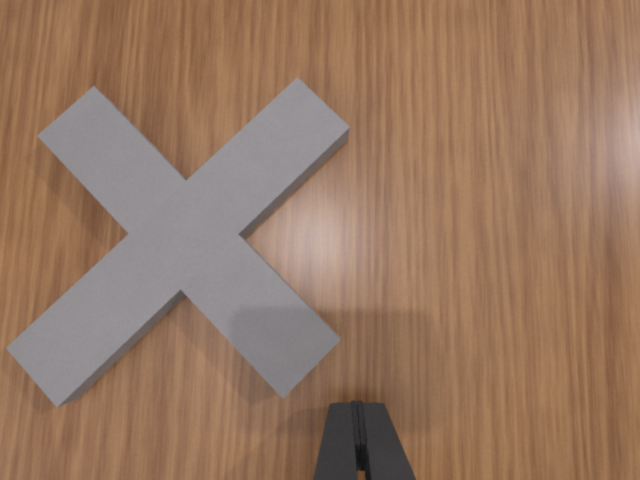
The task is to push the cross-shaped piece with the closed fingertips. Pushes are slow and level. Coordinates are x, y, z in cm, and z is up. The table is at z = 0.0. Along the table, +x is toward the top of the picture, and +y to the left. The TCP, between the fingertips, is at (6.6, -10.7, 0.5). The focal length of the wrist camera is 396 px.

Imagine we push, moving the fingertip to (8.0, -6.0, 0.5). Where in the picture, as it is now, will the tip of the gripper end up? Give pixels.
(213, 366)

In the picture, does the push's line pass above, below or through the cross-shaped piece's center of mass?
Below it

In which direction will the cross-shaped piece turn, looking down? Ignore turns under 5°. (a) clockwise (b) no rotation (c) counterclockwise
a
